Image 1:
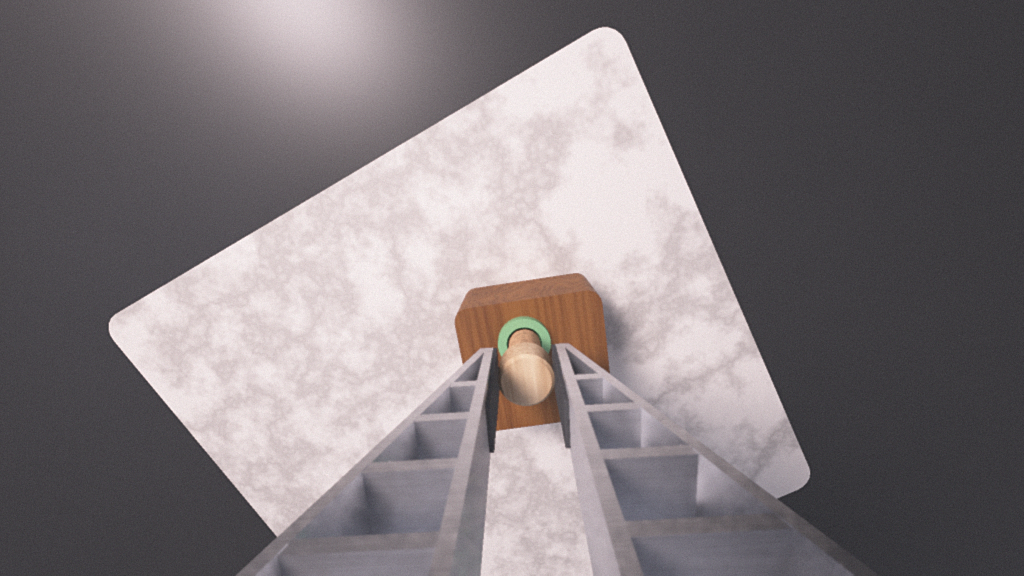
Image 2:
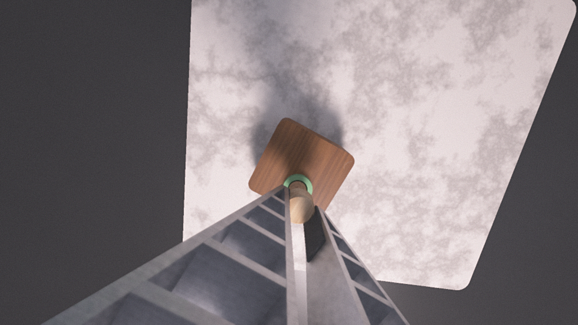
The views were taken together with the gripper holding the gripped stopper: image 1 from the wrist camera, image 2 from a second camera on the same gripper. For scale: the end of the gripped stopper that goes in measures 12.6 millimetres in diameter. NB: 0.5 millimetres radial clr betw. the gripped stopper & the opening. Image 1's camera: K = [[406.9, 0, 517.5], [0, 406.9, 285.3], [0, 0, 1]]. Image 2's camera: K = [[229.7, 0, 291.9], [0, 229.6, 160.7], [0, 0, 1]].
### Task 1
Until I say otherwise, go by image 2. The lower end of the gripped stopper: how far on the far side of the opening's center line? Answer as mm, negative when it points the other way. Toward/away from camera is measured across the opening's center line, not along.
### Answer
-0.1
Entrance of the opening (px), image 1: (524, 344)
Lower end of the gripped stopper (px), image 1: (524, 344)
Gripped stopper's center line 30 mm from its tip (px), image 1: (526, 380)
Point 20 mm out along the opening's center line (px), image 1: (525, 366)
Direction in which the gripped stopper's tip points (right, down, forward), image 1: [0.00, -0.24, 0.97]
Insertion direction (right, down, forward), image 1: [0.00, -0.24, 0.97]
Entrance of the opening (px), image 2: (297, 189)
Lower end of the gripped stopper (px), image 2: (297, 189)
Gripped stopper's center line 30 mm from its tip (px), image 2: (298, 209)
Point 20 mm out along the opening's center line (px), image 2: (298, 201)
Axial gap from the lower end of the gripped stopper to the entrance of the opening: 0.2 mm
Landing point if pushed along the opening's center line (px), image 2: (297, 189)
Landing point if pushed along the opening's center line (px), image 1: (524, 344)
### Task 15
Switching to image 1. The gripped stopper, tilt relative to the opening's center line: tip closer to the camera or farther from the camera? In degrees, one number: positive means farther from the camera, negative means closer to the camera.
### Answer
0
